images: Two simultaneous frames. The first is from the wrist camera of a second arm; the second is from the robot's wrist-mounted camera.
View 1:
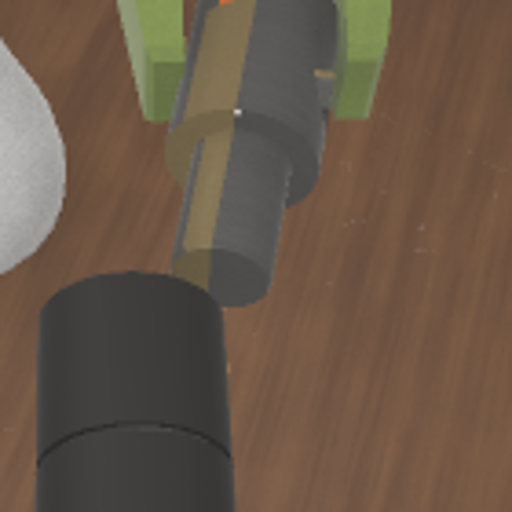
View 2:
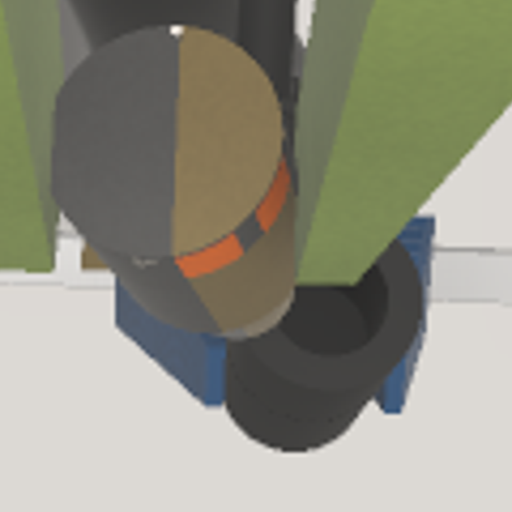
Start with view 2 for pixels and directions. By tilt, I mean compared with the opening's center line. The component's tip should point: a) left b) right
a

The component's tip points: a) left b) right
b

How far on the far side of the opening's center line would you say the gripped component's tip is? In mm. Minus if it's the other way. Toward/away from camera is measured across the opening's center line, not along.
-3.9

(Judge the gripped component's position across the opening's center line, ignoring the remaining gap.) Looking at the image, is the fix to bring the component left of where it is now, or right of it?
The fix is to bring it right.

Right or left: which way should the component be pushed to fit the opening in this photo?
It should be pushed to the right.
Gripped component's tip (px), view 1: (219, 278)
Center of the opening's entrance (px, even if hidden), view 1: (131, 325)
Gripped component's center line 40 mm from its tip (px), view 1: (264, 41)
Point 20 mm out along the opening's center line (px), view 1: (128, 191)
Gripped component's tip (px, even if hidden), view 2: (239, 284)
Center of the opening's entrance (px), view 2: (329, 298)
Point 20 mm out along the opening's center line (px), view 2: (352, 246)
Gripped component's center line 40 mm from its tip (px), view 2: (169, 156)
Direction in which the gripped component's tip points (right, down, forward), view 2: [0.18, 0.21, 0.96]
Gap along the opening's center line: 7.1 mm
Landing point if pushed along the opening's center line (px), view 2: (236, 301)
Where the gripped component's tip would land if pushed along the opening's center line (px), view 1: (223, 327)

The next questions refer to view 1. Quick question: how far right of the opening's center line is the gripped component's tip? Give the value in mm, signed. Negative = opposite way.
10.8

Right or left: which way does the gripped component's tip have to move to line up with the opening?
Left

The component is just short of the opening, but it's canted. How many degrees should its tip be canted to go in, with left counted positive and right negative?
-12°

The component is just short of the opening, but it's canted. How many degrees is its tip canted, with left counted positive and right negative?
+12°
